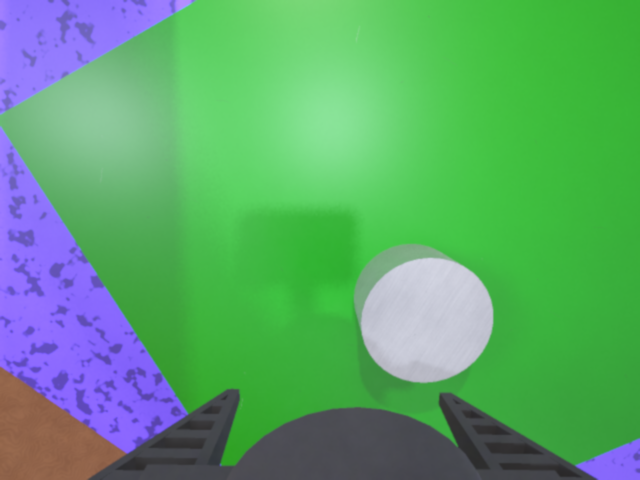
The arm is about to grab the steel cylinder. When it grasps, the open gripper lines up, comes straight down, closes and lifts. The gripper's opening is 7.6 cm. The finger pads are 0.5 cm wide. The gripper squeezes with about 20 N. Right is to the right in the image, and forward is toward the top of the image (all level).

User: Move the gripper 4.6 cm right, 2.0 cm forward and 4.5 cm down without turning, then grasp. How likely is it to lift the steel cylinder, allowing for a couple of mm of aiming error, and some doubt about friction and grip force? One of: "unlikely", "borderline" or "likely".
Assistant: borderline
